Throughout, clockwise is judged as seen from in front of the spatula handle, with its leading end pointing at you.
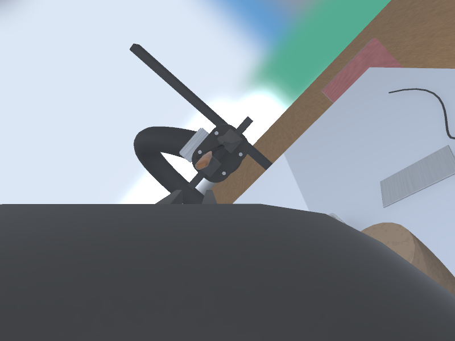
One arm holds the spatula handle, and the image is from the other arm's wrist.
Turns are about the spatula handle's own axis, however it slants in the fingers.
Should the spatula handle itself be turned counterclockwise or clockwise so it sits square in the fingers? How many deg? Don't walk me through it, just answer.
counterclockwise, 25°
